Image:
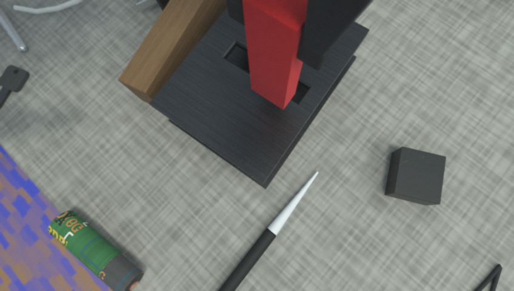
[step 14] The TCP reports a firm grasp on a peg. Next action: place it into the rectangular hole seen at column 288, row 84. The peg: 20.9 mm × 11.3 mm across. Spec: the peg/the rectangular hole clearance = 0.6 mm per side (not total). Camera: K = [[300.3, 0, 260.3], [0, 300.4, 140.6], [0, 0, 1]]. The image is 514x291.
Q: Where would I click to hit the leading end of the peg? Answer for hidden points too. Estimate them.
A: (273, 91)
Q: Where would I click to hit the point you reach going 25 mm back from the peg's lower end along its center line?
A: (274, 69)
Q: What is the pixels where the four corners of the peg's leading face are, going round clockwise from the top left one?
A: (263, 73), (295, 93), (283, 109), (251, 89)
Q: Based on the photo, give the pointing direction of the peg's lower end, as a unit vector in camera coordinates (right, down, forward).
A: [0.01, 0.24, 0.97]
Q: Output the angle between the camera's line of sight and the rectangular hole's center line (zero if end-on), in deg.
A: 25
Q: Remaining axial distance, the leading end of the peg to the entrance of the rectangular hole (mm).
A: 16 mm
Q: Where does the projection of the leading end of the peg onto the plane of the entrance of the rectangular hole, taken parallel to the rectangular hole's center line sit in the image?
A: (273, 102)
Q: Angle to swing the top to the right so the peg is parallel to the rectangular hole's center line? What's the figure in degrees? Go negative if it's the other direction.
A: -3
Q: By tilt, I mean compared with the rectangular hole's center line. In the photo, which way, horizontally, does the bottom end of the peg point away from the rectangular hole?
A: Left
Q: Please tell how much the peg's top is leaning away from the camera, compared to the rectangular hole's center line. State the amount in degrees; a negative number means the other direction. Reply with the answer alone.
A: 0
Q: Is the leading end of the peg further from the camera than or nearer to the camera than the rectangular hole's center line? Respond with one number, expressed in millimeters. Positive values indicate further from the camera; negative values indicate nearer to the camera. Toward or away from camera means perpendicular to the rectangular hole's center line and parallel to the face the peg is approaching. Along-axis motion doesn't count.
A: -11
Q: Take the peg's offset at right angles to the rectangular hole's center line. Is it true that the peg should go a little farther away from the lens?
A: Yes
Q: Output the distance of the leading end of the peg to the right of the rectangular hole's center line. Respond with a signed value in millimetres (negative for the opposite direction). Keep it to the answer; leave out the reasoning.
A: -9
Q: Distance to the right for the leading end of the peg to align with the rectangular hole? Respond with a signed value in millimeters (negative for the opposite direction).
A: +9
